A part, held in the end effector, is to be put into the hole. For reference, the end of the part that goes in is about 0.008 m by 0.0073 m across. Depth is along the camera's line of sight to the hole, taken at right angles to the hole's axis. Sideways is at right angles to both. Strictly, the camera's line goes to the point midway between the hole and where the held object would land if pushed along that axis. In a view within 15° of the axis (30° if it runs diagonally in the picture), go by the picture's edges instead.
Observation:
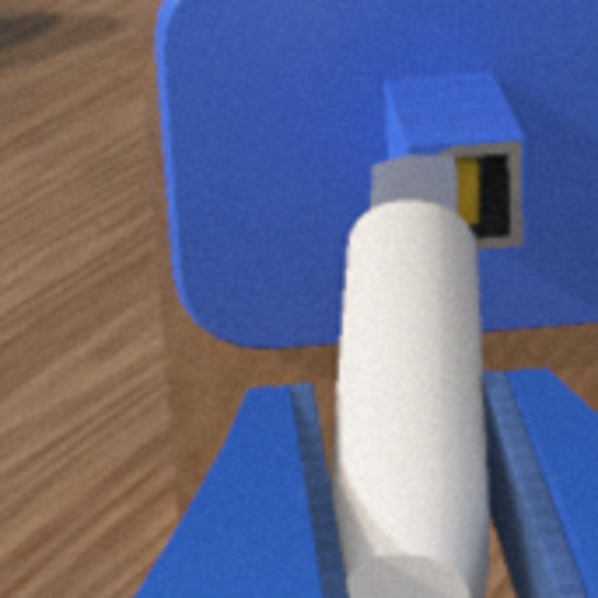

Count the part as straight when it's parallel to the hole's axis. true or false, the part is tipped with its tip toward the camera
true
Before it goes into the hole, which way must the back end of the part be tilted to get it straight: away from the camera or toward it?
The back end must be tilted 1.8° toward the camera.
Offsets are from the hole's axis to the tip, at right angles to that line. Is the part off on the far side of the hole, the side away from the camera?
No
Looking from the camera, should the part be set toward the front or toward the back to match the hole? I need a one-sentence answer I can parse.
It should be set toward the back.
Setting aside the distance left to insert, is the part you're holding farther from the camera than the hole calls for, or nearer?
Nearer
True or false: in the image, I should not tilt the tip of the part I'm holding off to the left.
False
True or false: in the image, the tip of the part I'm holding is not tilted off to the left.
True
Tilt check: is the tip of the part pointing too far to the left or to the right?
right
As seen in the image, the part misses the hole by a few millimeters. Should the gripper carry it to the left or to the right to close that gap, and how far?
To the right, 4.4 mm
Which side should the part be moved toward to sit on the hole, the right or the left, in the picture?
right
